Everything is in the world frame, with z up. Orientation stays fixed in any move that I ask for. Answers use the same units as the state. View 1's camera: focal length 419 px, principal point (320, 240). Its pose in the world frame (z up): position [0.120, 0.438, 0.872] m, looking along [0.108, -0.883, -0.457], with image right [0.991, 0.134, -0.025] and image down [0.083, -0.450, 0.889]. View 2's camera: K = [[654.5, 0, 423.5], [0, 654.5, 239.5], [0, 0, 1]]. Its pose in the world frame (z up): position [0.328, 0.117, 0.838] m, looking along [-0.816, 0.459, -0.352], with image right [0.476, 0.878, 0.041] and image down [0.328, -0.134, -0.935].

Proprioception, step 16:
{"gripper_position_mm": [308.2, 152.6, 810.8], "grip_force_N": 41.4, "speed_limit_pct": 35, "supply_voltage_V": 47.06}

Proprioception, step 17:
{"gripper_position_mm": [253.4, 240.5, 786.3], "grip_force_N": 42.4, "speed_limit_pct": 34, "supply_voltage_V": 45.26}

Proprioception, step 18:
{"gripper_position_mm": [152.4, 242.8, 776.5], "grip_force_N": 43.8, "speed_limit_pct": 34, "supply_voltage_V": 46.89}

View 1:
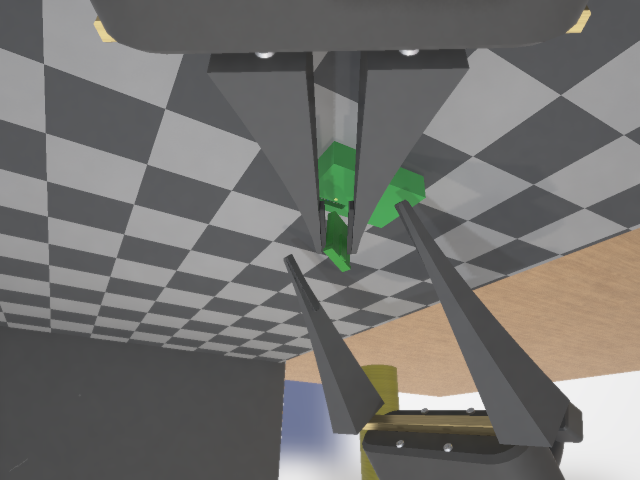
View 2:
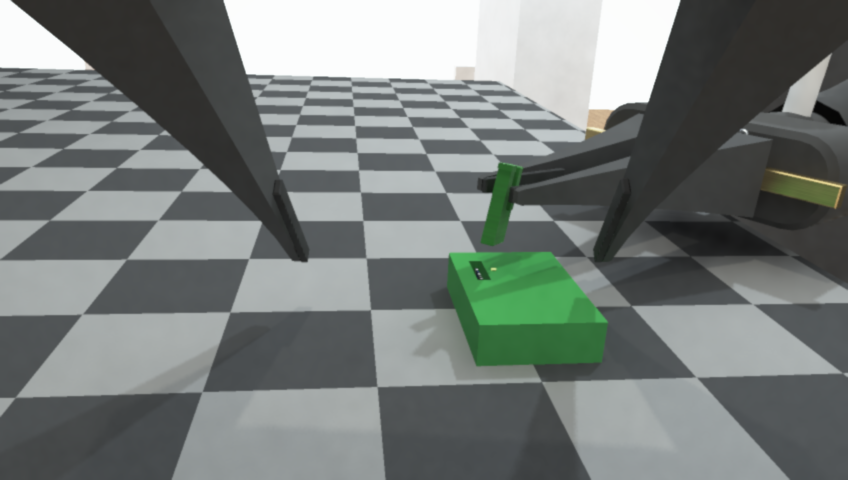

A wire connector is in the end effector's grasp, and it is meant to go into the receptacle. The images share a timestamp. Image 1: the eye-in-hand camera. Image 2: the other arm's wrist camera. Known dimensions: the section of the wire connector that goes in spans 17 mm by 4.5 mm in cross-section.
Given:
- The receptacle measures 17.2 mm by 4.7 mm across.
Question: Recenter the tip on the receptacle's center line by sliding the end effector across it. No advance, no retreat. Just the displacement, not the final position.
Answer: [-4.7, -1.2, 0.0]
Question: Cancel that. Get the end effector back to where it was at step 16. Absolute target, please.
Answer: [308.2, 152.6, 810.8]
